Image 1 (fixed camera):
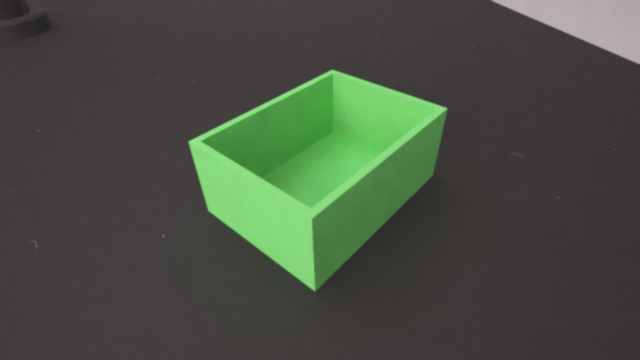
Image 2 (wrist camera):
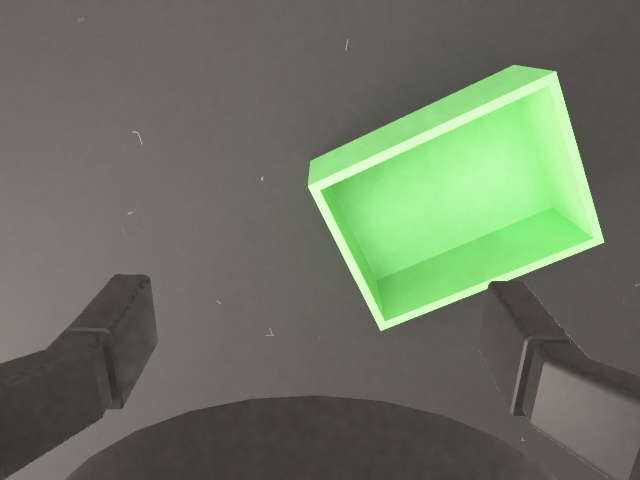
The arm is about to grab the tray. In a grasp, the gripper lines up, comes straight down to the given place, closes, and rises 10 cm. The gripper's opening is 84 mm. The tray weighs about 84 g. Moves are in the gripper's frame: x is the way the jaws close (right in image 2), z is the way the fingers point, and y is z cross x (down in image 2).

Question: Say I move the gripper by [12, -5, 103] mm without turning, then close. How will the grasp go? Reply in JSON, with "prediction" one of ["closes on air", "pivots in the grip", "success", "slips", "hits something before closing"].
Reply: {"prediction": "success"}

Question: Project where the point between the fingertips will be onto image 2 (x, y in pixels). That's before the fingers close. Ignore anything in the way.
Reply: [348, 184]

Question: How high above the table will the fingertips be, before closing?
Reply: 45 mm

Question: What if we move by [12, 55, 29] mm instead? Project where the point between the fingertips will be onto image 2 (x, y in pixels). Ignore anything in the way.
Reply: [350, 407]

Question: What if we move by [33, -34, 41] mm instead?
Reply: [428, 151]
